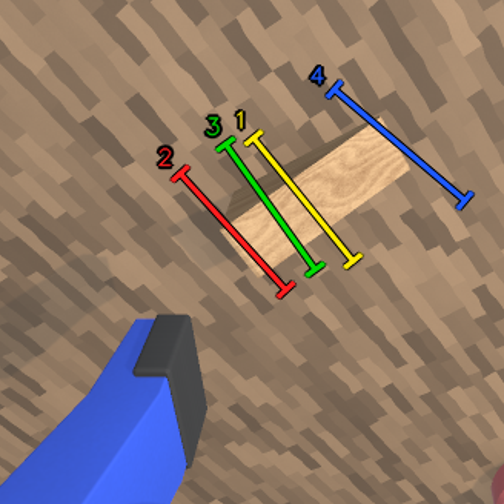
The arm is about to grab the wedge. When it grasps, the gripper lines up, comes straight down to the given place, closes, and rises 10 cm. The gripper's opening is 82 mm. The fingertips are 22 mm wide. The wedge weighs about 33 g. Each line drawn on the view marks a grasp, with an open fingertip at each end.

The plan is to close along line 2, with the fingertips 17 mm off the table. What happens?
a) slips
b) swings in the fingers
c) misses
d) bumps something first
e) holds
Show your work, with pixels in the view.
Open fingertips: [180, 173] and [285, 290]
Way in: clear.
The fingers overlap it by 21 mm from their tips.
Width at the pads: 31 mm
Once gripped, the pads press on it head-on.
Weight: about 33 g
Center of mass: [298, 201], 29 mm horizontally from the middle of where it's gripped
The pads can hold that.
Answer: e
